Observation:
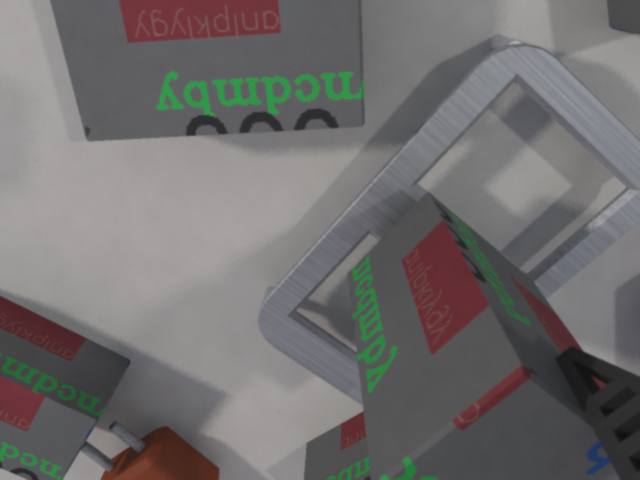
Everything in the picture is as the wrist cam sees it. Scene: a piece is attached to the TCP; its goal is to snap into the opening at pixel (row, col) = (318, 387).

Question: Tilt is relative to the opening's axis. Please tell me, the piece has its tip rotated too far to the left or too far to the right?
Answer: Too far to the left.
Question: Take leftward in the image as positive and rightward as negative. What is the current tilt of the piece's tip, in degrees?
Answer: 3°
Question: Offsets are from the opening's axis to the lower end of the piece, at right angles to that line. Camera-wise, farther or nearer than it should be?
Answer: Nearer
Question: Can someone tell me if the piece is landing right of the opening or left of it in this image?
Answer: It's landing right of it.
